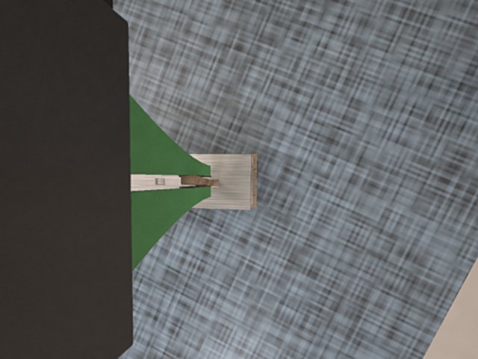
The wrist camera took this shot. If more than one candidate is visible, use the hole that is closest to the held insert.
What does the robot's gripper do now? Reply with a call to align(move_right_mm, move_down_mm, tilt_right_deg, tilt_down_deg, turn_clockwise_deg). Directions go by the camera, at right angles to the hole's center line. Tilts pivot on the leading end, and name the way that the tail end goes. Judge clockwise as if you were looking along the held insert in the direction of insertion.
align(-1.4, -1.6, -3, 5, 2)
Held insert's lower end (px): [214, 184]
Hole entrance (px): [213, 182]
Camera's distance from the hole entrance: 18.1 cm
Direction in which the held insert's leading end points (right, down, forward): [0.08, 0.06, 1.00]
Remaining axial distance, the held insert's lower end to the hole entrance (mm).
Unclear when looking along the axis: roughly 0 to 12 mm. A look from the side would settle it.
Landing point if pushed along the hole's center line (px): [214, 184]
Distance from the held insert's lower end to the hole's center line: 2.1 mm
